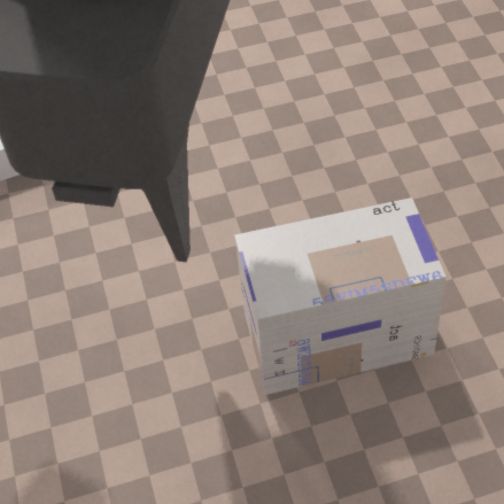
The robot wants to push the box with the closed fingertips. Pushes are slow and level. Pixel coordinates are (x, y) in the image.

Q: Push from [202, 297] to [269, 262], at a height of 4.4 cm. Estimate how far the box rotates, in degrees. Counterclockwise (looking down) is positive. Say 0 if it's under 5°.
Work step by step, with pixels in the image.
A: In the image, it goes mostly right.
The center of mass is at [338, 297]. Projected to the push's height, it's at [338, 272].
The push's line passes above the center of mass.
Pushing right, above the center of mass, turns it clockwise.
Answer: -13
